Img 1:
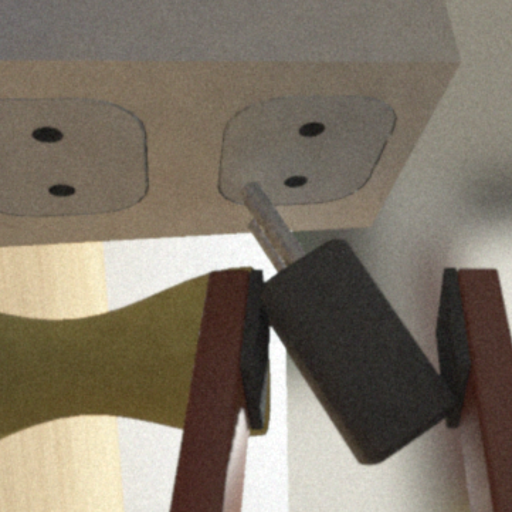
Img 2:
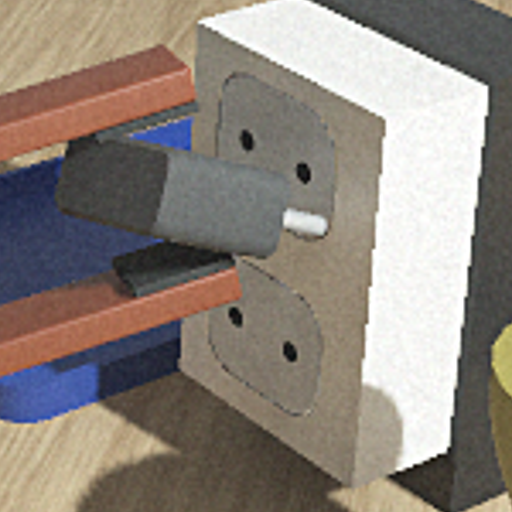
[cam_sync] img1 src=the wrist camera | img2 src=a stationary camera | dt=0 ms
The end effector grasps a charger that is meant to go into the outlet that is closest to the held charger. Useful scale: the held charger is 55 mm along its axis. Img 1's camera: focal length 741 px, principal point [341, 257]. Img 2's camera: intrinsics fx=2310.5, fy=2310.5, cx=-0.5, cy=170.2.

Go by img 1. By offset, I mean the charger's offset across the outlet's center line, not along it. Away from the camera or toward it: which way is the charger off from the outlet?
away

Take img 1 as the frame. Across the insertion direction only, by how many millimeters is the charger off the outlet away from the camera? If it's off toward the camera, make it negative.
+8.2 mm

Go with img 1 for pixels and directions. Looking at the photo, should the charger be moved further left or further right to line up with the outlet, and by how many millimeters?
Further right, 11.4 mm

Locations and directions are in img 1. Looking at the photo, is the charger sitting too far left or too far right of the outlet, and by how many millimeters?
Too far left, 11.4 mm

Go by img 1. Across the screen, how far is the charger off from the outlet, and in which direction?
11.4 mm to the left

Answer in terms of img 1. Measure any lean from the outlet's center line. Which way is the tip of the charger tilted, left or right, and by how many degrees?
Left, 25 degrees

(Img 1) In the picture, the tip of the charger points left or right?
left

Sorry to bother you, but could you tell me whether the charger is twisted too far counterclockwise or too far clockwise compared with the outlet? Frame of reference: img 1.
Counterclockwise

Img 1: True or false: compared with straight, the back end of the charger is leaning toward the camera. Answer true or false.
false

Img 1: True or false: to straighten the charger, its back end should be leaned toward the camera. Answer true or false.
true
